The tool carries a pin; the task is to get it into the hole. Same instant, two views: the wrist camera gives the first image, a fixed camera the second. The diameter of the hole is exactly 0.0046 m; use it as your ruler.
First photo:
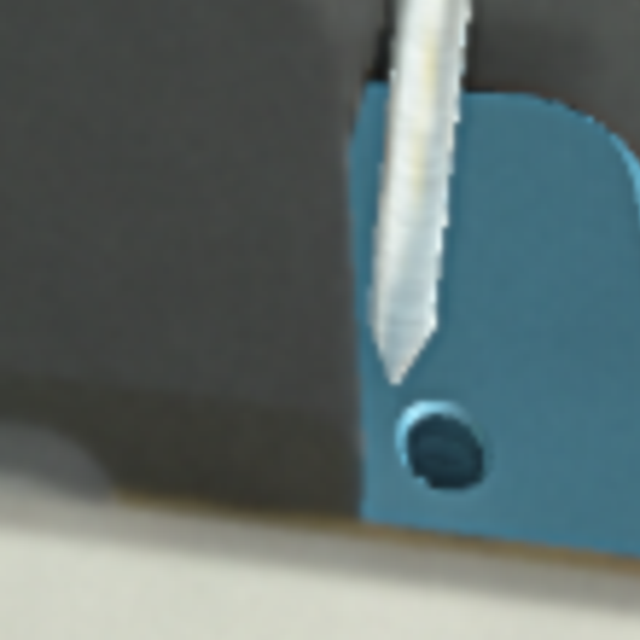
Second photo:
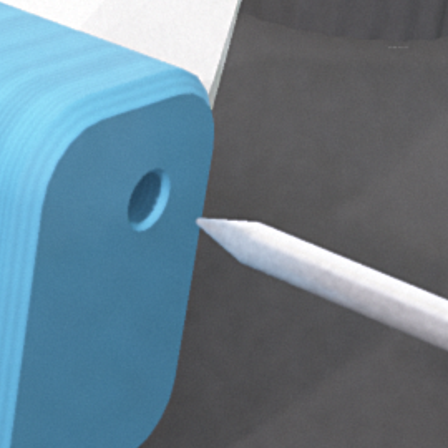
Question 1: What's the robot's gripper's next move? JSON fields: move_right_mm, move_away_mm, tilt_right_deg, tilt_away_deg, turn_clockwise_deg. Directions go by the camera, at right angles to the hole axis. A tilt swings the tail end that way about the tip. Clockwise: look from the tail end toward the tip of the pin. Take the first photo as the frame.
{"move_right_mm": 3.3, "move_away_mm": -1.0, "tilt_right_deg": 0, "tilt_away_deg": 0, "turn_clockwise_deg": 0}
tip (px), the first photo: (393, 380)
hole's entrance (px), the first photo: (444, 445)
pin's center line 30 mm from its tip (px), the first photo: (431, 19)
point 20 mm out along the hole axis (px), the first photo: (471, 216)
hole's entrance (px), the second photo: (148, 199)
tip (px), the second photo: (198, 221)
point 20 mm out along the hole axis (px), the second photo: (349, 284)
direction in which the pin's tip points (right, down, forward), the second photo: [-0.67, -0.36, 0.65]
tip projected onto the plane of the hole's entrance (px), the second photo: (168, 208)
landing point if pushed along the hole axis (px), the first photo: (390, 415)
